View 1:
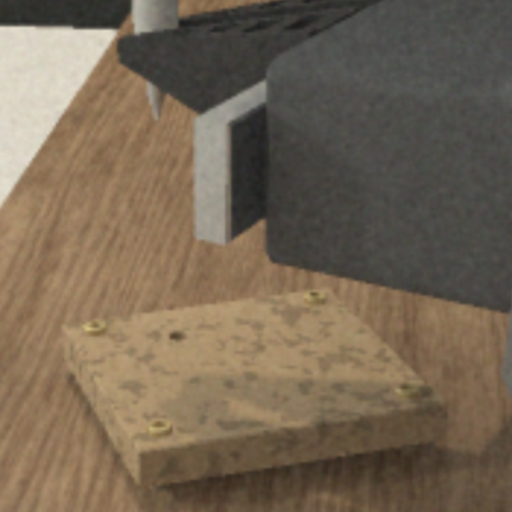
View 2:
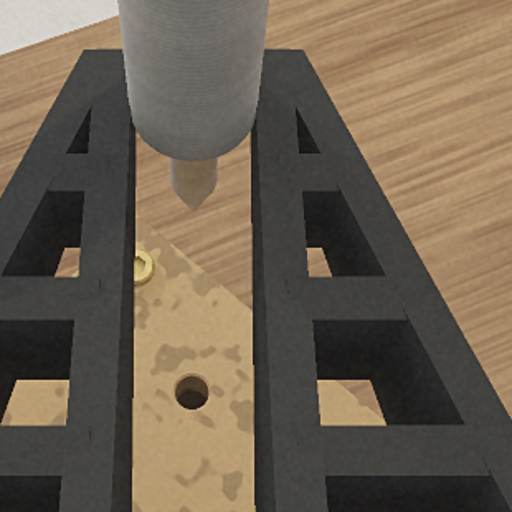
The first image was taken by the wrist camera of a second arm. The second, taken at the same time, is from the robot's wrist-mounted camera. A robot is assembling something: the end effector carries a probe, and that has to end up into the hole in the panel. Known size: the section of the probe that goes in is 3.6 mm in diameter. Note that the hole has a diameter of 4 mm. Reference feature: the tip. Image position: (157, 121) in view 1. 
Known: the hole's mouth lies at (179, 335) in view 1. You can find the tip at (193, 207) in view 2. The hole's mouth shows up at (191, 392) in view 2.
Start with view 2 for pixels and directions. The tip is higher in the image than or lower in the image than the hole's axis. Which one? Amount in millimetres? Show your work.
Tip at (193, 207), hole at (191, 392)
Gap along the axis ≈ 43.9 mm
Pushed straight in, it lands at (193, 355)
Its miss has a component of 36.9 px up in the image
Scale that way ≈ 8.3 px/mm
Offset = 36.9 / 8.3 = 4.4 mm
=> higher, 4.4 mm
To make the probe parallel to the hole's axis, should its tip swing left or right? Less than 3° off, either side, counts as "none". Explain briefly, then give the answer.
Tip at (193, 207)
20 mm back along its center line: (193, 80)
If it were straight, that would be at (193, 80)
The difference has a component of 0.0 px right
At about 15.82 px/mm, that's 0.0 / 15.82 = 0.0 mm
Its top leans asin(0.0 / 20) = 0° that way
=> none
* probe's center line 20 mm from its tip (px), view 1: (156, 18)
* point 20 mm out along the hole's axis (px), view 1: (178, 242)
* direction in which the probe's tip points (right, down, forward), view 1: [0.04, 0.93, 0.36]
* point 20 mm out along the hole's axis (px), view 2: (191, 344)
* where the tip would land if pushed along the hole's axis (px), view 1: (160, 330)
